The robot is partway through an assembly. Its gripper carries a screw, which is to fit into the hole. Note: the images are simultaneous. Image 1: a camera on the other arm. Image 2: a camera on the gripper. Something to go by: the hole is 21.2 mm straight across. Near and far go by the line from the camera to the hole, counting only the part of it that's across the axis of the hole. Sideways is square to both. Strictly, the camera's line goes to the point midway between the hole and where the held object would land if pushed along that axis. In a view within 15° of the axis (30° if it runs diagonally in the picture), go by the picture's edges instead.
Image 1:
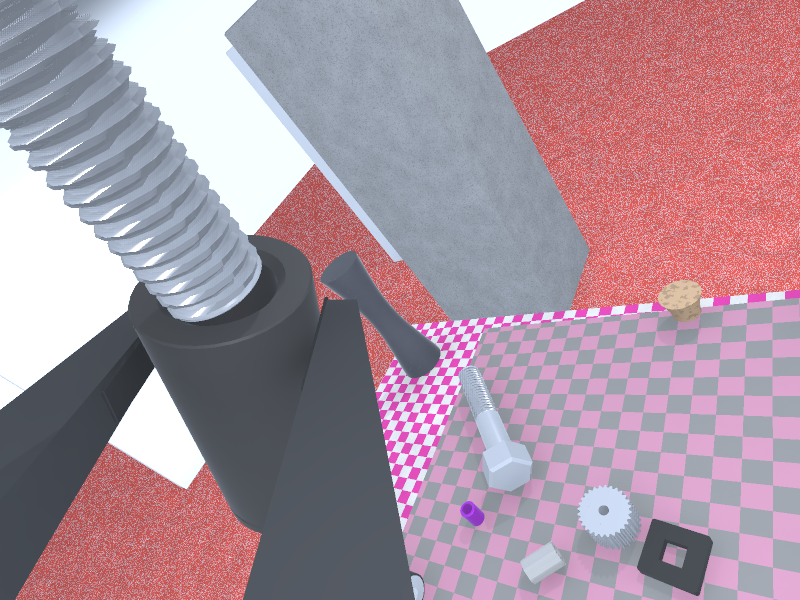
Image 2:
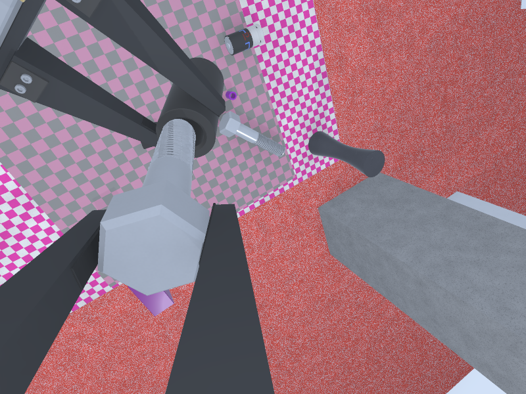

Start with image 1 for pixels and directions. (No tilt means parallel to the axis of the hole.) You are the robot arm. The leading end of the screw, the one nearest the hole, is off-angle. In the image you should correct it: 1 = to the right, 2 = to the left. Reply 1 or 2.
2
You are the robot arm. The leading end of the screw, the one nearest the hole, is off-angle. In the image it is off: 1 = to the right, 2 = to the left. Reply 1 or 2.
1
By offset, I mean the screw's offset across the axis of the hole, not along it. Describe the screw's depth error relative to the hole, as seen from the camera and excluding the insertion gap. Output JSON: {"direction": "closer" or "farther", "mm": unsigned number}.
{"direction": "closer", "mm": 4}
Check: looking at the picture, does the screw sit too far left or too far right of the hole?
Too far left
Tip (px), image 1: (217,285)
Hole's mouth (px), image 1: (222,283)
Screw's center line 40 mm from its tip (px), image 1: (54,84)
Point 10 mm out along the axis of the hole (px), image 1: (208,241)
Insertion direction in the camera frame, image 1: [0.02, 0.75, 0.67]
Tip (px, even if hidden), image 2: (179,134)
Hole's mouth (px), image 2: (186,135)
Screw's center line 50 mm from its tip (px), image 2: (171,168)
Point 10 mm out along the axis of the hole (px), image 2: (183,144)
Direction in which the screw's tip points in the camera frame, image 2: [-0.16, -0.50, 0.85]
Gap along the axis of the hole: 3 mm
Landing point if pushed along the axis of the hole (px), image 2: (179,132)
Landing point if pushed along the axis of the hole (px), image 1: (221,295)
